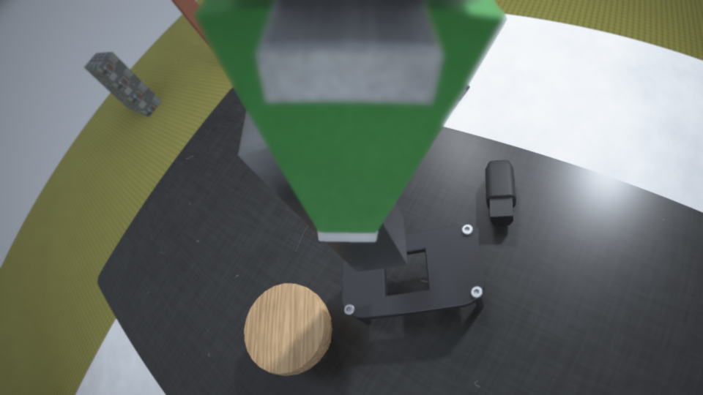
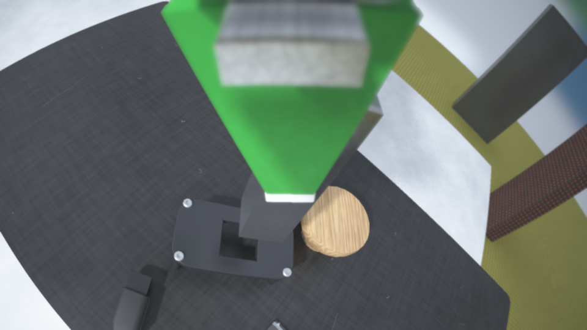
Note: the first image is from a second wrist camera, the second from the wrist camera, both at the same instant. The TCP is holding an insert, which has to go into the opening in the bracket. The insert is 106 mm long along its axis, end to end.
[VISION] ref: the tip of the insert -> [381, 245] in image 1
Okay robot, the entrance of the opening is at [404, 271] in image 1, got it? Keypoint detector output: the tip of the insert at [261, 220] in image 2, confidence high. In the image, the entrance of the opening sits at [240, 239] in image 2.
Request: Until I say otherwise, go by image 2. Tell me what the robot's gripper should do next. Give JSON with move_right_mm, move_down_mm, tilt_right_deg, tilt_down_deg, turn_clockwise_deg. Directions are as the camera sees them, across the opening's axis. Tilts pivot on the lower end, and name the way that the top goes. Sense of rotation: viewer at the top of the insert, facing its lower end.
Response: {"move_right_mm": -2.0, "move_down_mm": -0.9, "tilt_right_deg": 4, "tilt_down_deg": 3, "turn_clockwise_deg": 0}
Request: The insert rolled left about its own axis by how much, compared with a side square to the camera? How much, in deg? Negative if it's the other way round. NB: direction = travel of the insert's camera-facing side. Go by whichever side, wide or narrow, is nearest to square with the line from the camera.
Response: -25
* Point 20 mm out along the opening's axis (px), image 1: [395, 260]
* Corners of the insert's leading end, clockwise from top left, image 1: [358, 227], [401, 221], [405, 264], [359, 270]
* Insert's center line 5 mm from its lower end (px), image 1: [378, 241]
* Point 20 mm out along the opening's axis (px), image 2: [248, 230]
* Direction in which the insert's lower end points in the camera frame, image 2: [-0.33, 0.58, 0.75]
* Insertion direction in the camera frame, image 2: [-0.39, 0.52, 0.76]
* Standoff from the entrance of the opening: 39.6 mm
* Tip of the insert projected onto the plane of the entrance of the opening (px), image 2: [243, 241]
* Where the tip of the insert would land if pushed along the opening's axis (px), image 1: [401, 271]
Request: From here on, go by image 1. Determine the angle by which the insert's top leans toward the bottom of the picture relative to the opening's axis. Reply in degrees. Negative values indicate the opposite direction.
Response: 3
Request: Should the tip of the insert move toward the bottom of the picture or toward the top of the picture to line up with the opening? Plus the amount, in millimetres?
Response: Down, 0.9 mm
